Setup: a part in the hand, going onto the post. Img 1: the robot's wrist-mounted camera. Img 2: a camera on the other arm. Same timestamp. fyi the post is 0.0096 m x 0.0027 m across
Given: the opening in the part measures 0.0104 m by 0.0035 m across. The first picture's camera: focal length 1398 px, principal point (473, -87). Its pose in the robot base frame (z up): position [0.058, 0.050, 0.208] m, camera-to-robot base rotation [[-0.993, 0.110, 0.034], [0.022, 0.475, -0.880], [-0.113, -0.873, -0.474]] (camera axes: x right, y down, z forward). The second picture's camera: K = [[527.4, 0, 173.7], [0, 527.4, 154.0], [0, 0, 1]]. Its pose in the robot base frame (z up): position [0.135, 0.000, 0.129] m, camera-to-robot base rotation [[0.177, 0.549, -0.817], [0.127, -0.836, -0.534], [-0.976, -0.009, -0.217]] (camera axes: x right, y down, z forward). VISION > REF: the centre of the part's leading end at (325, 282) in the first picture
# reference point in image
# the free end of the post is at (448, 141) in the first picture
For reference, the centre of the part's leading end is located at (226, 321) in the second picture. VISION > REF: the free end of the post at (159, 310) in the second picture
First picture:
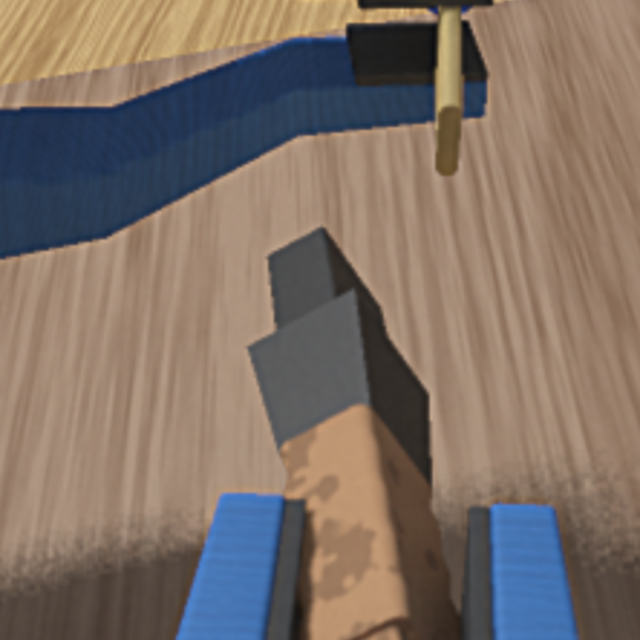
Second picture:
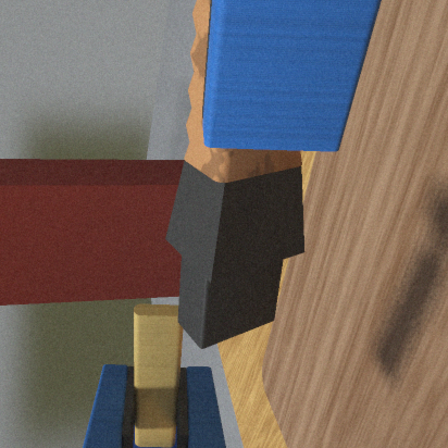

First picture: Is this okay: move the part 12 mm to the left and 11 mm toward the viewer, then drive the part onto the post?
Not yet. That move goes the wrong way. Swing the part's rear end 11 degrees to the left, pivoting on its leading end. Roll it 30 degrees clockwise, as seen from its rear end. Move the part 12 mm to the right and 11 mm toward the viewer. Then push it straight on.
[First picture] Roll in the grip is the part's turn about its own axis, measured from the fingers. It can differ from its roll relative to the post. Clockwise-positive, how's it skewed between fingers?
-30°
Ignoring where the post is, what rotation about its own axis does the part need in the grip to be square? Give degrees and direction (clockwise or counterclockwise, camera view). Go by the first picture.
30° clockwise
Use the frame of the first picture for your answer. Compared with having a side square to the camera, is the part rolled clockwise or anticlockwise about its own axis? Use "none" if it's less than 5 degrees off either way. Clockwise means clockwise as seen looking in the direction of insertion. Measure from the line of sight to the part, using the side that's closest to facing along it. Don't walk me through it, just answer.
Anticlockwise
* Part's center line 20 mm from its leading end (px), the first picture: (348, 416)
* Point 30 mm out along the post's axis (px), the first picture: (447, 313)
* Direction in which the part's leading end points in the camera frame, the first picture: [-0.20, -0.40, 0.89]
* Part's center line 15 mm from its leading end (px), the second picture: (235, 238)
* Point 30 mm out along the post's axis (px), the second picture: (162, 181)
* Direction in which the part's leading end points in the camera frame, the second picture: [-0.05, 0.92, 0.38]
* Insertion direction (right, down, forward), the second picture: [-0.04, 0.83, 0.55]
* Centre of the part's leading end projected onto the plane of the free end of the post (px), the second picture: (219, 371)
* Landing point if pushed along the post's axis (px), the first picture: (334, 212)
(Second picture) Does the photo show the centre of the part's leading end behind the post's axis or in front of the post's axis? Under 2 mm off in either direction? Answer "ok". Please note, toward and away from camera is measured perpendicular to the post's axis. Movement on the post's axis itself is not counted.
In front
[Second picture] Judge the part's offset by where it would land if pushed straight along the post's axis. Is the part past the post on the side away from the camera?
No
